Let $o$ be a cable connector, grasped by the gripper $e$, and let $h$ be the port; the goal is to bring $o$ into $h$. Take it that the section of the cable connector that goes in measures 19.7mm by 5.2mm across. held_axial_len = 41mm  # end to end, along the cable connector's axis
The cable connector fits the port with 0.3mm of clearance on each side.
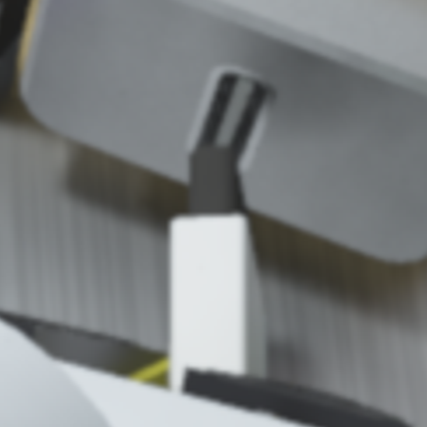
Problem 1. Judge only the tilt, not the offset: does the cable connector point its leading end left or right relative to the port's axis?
left
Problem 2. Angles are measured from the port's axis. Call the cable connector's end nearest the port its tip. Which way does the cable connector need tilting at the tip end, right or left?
Right
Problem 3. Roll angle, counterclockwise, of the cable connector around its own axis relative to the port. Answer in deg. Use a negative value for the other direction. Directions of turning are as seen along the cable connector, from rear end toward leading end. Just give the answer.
16
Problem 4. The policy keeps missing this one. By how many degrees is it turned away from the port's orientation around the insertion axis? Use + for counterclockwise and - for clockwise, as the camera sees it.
16°
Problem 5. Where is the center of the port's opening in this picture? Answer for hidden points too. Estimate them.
(230, 120)
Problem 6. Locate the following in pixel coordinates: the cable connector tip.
(220, 186)
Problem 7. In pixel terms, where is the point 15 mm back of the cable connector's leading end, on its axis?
(219, 301)
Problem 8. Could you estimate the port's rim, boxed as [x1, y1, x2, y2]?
[195, 71, 267, 167]
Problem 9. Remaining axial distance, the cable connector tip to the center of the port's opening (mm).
8.9 mm
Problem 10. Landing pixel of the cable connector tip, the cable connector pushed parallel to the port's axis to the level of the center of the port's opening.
(245, 126)
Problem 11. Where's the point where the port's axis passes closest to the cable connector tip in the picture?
(204, 180)
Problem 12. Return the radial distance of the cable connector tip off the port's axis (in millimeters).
1.9
